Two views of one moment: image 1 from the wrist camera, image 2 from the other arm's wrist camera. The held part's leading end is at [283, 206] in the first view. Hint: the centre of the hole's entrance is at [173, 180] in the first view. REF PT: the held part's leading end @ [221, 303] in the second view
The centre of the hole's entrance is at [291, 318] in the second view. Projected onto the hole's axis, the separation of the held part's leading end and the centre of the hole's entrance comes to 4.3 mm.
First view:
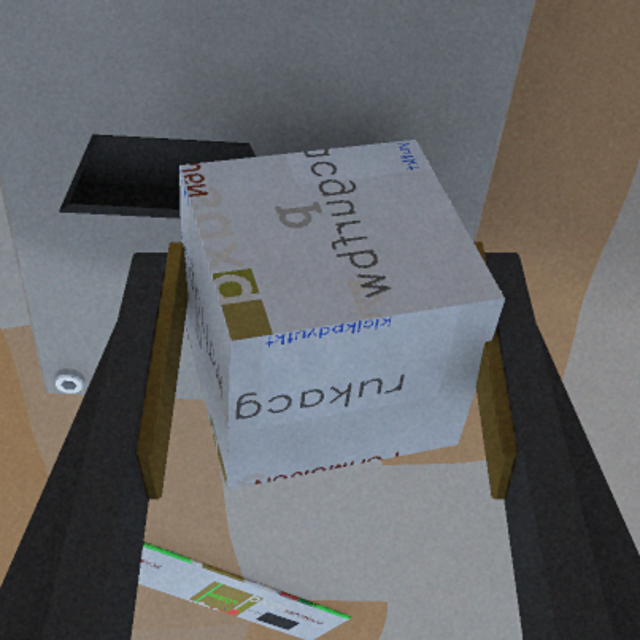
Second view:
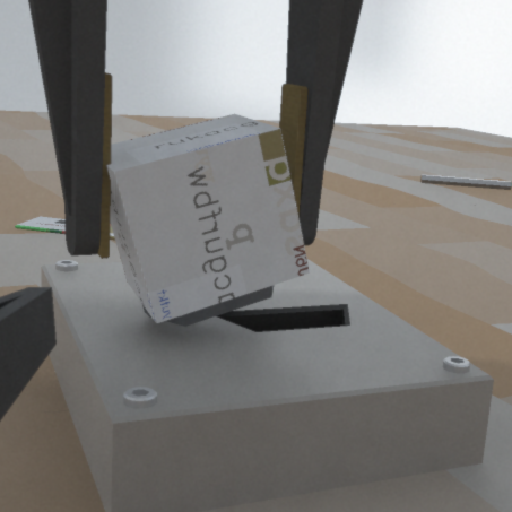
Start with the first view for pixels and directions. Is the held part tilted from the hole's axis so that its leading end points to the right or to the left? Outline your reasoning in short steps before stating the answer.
Leading end at [283, 206]
30 mm back along its center line: [342, 357]
If it were straight, that would be at [277, 360]
The difference has a component of 64.9 px to the right
At about 7.79 px/mm, that's 64.9 / 7.79 = 8.3 mm
Its rear end leans asin(8.3 / 30) = 16° that way, so its leading end points to the left
So: Left
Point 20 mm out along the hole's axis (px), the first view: [157, 273]
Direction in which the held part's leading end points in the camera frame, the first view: [-0.28, -0.71, 0.65]
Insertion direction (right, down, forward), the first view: [0.00, -0.72, 0.69]
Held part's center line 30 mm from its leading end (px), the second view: [188, 172]
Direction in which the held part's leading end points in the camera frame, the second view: [0.17, 0.92, 0.35]
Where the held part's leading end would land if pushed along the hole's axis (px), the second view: [220, 322]
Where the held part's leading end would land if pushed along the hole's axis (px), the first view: [284, 187]
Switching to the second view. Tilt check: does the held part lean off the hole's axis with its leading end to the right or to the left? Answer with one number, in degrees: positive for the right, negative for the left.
+15
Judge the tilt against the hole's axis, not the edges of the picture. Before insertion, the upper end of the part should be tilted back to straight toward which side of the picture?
Right
